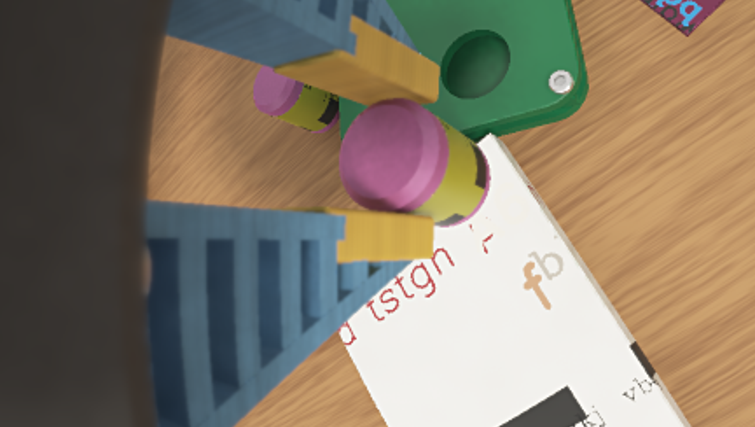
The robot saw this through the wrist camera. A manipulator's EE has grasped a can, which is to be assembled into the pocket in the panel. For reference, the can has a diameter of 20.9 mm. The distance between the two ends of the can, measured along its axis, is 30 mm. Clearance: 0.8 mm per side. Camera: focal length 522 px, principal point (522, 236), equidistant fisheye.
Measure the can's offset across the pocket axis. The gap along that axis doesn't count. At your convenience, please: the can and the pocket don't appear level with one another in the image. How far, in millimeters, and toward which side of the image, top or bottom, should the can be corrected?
Toward the top, 41 mm
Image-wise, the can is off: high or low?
Low
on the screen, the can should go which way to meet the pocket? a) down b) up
b
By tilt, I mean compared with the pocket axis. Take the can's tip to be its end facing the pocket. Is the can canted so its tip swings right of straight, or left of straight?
Left
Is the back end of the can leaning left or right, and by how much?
Right, 3°
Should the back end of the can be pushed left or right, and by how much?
Left, 3°
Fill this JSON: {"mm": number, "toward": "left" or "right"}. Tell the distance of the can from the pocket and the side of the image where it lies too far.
{"mm": 6, "toward": "right"}
